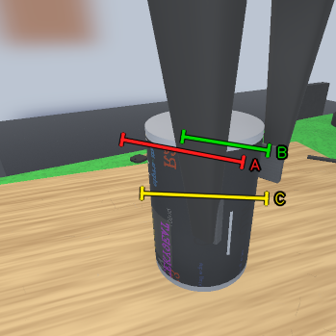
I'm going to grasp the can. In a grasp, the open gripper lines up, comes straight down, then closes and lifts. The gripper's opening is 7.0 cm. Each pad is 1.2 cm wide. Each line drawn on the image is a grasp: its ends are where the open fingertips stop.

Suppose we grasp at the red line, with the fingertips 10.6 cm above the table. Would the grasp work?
No
